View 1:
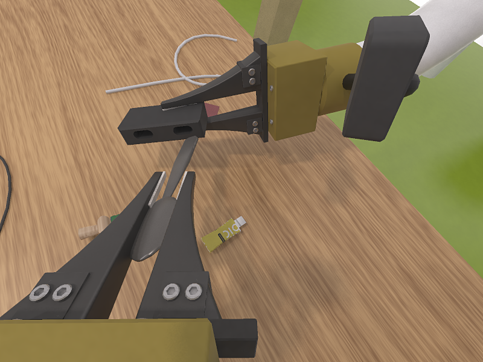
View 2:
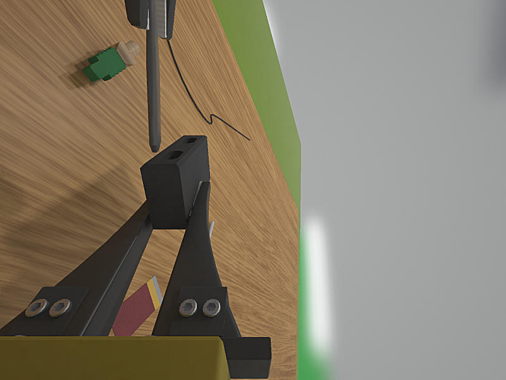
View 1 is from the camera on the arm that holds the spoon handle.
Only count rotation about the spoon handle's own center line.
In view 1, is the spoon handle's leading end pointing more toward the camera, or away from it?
Away
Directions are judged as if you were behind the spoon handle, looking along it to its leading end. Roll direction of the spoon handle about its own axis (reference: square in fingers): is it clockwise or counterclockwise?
Counterclockwise
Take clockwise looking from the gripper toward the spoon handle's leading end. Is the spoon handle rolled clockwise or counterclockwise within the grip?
Counterclockwise
